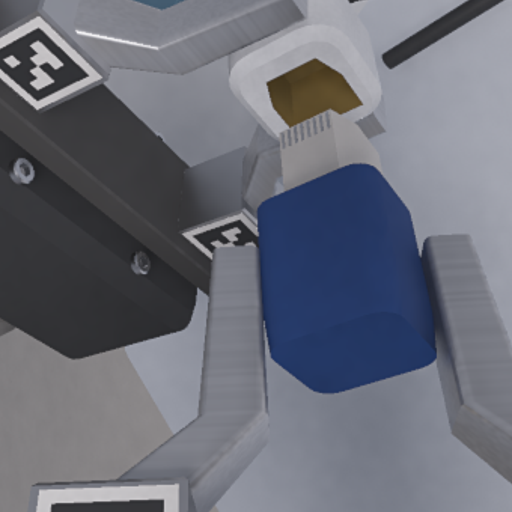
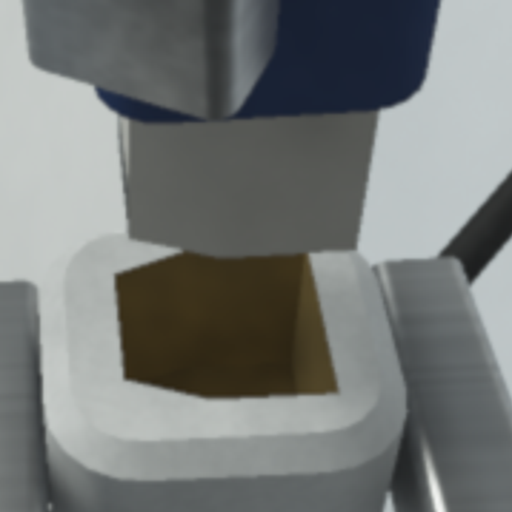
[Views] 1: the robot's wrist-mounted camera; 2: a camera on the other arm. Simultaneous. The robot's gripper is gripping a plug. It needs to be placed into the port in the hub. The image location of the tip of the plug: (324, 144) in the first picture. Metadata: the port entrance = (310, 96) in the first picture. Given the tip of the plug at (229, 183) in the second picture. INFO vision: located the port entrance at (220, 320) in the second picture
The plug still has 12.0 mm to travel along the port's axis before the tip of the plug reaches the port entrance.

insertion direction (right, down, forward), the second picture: [0.08, 0.68, 0.73]
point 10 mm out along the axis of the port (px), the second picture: (227, 219)
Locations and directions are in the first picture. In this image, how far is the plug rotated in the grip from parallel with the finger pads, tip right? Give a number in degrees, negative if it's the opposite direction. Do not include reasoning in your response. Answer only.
0
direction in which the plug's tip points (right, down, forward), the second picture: [0.08, 0.68, 0.73]
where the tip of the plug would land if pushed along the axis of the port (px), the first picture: (317, 93)
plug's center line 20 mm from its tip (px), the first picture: (338, 245)
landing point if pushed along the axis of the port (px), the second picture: (221, 306)
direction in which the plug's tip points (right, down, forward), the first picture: [-0.02, -0.76, 0.65]
